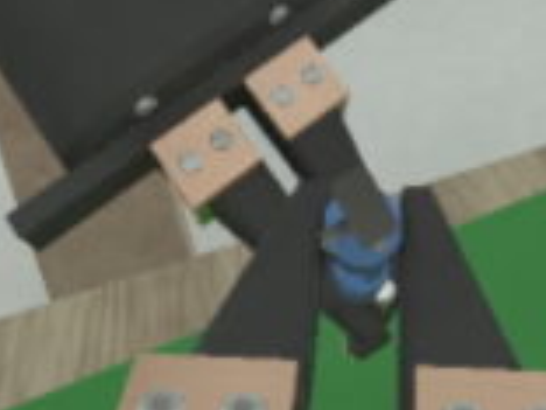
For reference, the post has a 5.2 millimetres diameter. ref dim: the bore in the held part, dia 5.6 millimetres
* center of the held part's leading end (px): [360, 275]
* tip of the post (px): [382, 289]
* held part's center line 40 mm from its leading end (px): [363, 221]
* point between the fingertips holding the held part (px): [363, 210]
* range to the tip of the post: 20.5 cm

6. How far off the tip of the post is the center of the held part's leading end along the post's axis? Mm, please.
Hard to tell from nearly end-on: roughly 13 to 35 mm. A side view would help.
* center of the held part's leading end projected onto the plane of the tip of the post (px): [354, 297]

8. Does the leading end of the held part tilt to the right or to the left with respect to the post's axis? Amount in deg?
right, 2.5 degrees

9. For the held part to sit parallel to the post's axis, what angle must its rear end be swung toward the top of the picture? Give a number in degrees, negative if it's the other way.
-0.2

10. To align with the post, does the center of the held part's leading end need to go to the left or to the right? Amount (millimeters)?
right, 5.6 mm

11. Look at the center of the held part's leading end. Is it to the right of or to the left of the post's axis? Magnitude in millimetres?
left, 5.6 mm

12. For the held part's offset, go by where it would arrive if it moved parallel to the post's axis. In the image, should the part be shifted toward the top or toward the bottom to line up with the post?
Toward the top
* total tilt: 2.5 degrees
